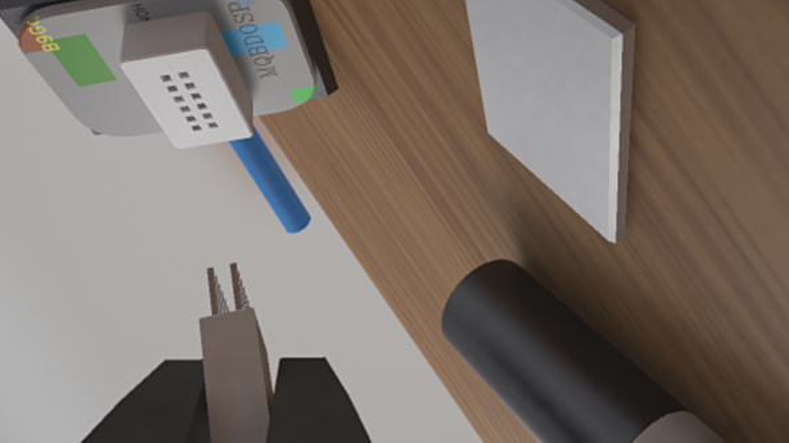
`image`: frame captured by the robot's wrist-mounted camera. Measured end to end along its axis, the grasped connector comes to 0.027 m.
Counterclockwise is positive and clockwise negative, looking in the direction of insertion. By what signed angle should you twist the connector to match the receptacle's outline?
+10°

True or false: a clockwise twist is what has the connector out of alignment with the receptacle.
True

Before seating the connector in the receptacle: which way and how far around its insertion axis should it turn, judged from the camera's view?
counterclockwise 10°

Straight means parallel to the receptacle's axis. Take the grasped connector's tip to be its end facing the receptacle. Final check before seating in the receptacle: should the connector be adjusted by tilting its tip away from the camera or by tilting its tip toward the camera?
It should be adjusted by tilting its tip 2° away from the camera.

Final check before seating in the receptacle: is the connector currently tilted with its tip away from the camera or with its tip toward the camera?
It is tilted with its tip 2° toward the camera.

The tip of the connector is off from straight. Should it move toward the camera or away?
away

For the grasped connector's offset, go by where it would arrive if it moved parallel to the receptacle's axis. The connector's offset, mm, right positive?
7.9 mm

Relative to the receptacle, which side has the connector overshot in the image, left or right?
Right

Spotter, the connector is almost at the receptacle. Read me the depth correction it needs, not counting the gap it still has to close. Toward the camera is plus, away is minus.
-7.3 mm

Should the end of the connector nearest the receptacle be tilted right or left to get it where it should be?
right

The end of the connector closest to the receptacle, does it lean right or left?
It leans left.

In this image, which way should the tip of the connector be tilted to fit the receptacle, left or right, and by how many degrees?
Right, 8 degrees
